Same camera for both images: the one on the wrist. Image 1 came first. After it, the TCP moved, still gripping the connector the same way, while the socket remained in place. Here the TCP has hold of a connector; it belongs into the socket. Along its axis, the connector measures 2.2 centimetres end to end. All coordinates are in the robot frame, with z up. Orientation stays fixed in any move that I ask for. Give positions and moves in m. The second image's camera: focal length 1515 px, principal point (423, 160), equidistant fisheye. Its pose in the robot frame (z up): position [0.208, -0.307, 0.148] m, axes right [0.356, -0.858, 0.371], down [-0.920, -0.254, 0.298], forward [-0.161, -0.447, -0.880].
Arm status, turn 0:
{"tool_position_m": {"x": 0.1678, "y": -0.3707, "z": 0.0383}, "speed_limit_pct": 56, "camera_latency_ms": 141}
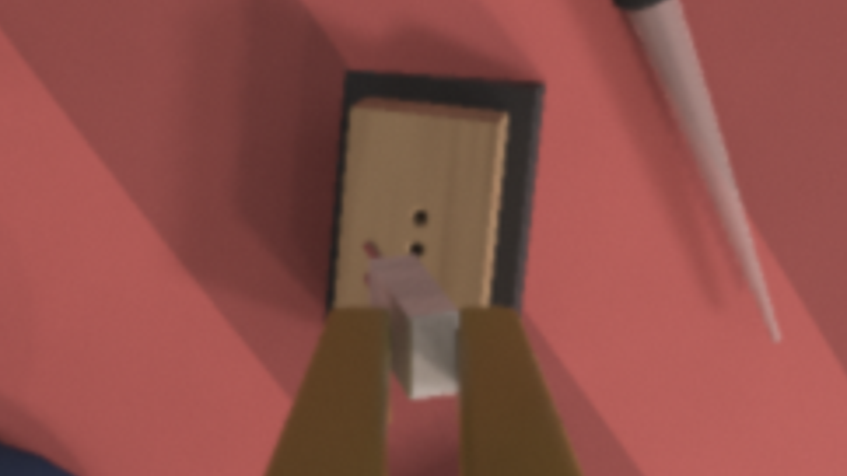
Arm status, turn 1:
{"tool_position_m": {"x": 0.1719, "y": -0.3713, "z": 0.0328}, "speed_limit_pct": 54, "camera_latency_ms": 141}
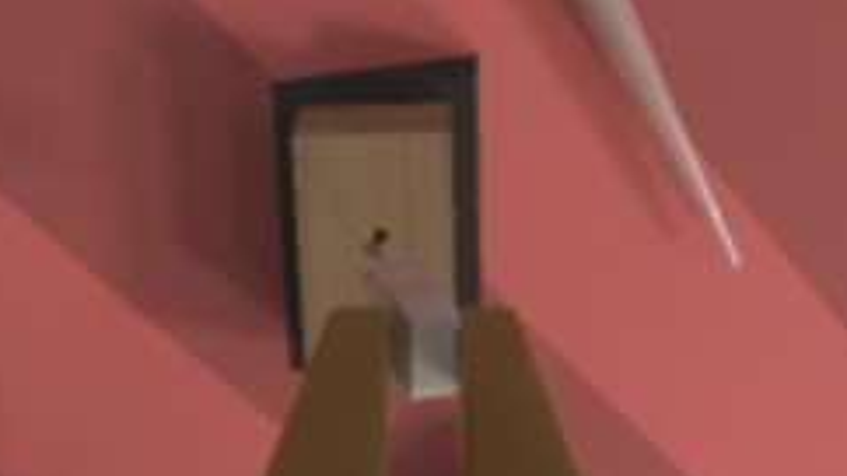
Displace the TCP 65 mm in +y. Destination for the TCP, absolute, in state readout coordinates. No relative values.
{"x": 0.1719, "y": -0.3063, "z": 0.0328}
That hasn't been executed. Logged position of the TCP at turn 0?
{"x": 0.1678, "y": -0.3707, "z": 0.0383}
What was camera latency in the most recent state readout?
141 ms
